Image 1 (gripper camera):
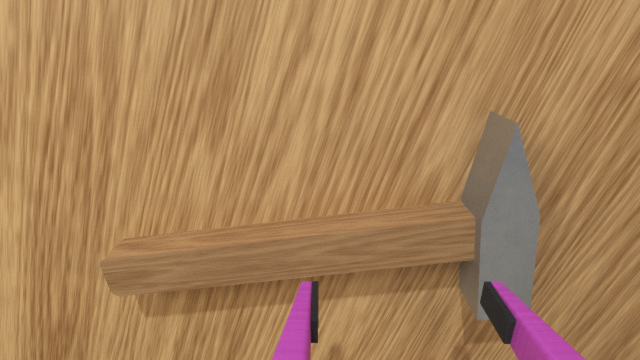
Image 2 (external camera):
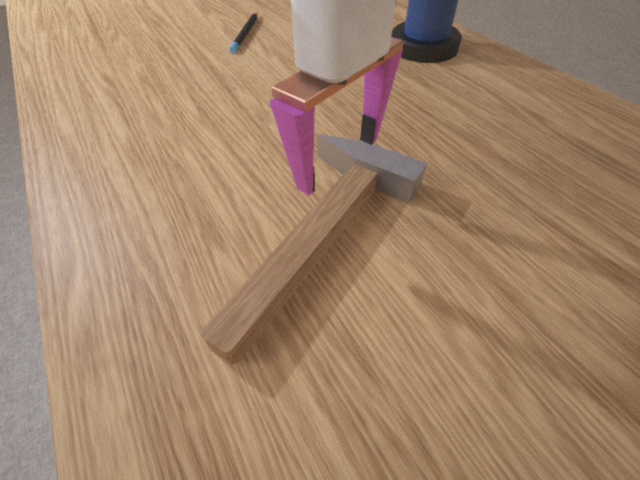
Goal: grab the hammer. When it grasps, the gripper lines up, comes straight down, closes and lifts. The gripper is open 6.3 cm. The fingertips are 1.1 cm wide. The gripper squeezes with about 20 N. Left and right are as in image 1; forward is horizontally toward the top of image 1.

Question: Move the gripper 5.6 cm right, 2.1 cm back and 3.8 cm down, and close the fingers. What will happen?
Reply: It's held firmly, and lifts cleanly.

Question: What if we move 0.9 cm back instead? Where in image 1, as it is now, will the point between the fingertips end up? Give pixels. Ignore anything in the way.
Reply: (398, 308)

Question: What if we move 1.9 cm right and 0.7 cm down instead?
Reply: (443, 280)

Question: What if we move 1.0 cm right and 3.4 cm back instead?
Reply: (416, 356)
